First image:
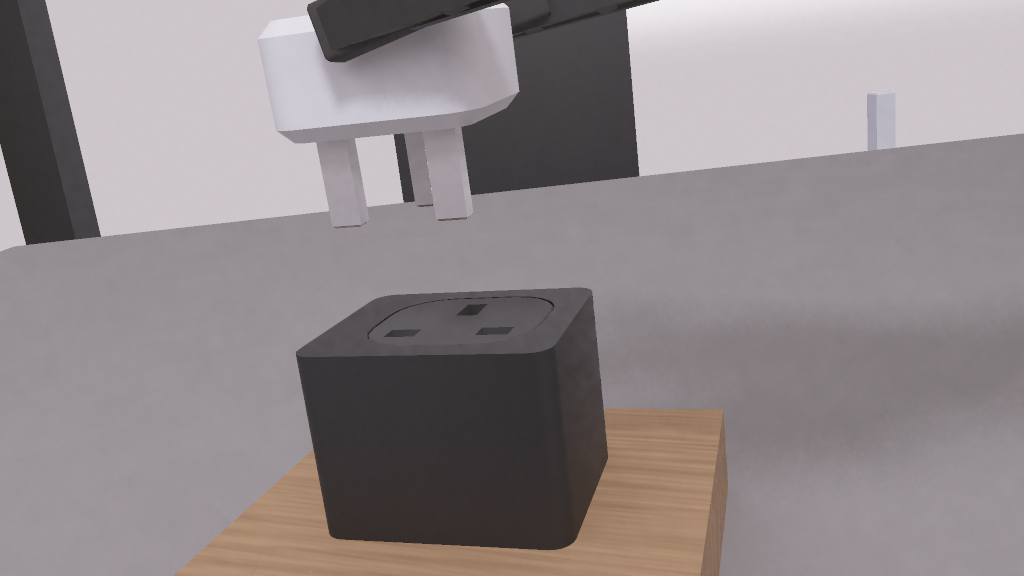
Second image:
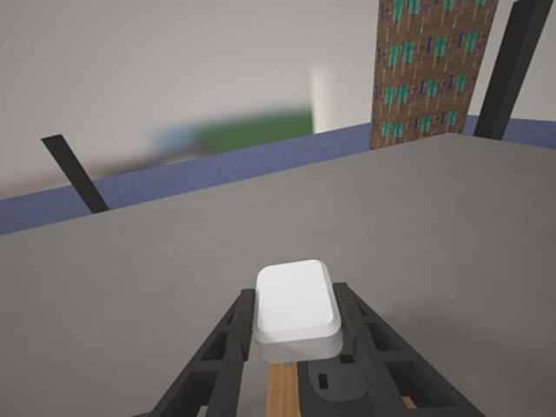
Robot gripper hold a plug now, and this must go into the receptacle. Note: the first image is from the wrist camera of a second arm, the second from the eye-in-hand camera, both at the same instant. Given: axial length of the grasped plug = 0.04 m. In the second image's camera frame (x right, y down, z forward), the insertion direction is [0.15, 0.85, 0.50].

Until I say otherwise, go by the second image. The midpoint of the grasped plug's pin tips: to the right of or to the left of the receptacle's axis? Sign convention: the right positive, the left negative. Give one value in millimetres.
-17.6
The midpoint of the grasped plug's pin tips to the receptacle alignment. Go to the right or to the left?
right
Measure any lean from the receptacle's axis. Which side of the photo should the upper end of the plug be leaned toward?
The right.
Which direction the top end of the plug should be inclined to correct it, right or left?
It should be inclined to the right.
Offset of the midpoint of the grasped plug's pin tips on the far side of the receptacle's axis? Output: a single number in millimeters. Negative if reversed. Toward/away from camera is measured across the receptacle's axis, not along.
-1.8
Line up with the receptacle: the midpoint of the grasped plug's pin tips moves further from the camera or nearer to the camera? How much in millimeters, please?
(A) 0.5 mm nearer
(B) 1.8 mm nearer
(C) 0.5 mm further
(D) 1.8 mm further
D
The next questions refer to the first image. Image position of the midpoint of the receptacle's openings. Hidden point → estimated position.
(461, 319)
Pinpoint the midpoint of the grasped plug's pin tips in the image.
(419, 210)
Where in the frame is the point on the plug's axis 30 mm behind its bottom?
(395, 61)
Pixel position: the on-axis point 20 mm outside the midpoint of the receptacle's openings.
(450, 235)
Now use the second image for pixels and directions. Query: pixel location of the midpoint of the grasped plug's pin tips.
(303, 337)
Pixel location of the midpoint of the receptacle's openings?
(335, 359)
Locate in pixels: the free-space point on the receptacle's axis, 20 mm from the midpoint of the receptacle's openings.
(334, 342)
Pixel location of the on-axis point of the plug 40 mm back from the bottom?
(292, 291)
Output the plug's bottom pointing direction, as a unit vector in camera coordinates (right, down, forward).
[0.19, 0.85, 0.49]
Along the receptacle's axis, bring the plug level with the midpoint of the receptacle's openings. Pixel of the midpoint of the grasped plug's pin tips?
(307, 362)
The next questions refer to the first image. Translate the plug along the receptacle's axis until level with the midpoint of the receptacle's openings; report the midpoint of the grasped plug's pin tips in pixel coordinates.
(438, 344)
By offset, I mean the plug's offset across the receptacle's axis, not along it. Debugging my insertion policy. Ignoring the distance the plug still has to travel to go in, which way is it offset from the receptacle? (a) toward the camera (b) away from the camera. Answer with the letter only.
a
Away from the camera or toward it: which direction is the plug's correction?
Away from the camera.
